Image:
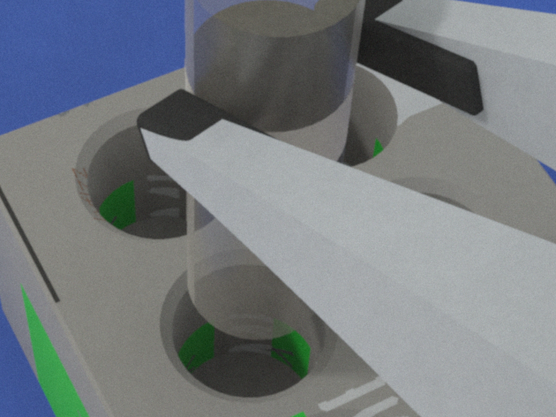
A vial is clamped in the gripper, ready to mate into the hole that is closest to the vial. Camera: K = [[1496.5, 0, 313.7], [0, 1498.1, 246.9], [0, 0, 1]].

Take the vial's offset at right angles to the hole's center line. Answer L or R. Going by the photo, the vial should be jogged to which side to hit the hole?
L
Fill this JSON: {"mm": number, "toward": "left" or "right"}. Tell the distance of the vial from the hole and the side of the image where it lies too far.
{"mm": 0.7, "toward": "right"}
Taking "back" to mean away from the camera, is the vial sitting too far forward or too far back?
too far back
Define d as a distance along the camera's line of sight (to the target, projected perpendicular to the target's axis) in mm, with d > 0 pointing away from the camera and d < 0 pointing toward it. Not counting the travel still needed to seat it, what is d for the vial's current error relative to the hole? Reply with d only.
1.2
